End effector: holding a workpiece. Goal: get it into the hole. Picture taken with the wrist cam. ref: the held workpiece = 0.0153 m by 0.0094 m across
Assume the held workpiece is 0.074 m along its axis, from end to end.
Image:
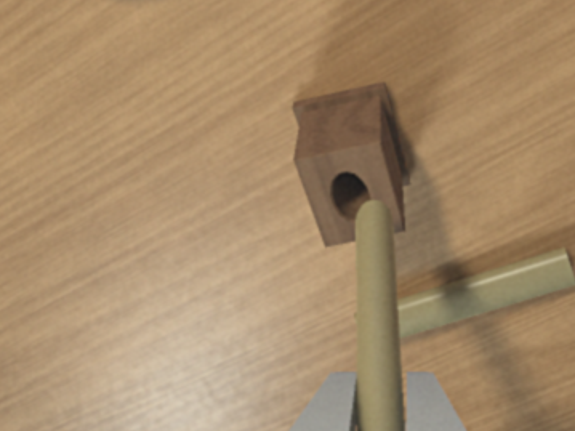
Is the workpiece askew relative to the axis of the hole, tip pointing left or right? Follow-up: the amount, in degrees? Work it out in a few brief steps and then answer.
Tip at (374, 223)
50 mm back along its center line: (379, 389)
If it were straight, that would be at (374, 371)
The difference has a component of 5.7 px right
At about 5.04 px/mm, that's 5.7 / 5.04 = 1.1 mm
Its back end leans asin(1.1 / 50) = 1° that way, so its tip points left
=> Left, 1 degree
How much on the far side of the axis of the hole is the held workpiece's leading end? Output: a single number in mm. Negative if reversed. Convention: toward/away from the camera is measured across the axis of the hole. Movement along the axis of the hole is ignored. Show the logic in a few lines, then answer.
Tip at (374, 223), hole at (351, 197)
Gap along the axis ≈ 11.9 mm
Pushed straight in, it lands at (374, 197)
Its miss has a component of 1.2 px closer to the camera
Scale that way ≈ 3.19 px/mm
Offset = 1.2 / 3.19 = 0.4 mm
=> -0.4
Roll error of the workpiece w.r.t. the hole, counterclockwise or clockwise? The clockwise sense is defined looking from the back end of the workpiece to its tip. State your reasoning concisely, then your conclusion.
Across its tip, its midline runs from (356, 223) to (393, 222)
Matched to the hole, that would run from (356, 226) to (392, 219)
So it's rolled about 13° clockwise
=> Clockwise
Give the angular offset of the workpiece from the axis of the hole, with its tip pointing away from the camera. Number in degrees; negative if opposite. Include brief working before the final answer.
If it were straight, the workpiece would be seen about 35° from end-on
It's seen about 42° from end-on
Its back end leans 42 - 35 = 7° farther from the camera, so its tip points closer to the camera
=> -7
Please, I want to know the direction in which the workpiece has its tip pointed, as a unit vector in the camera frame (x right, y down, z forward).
[-0.05, -0.69, 0.73]
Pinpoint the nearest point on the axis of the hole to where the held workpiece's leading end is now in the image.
(350, 224)
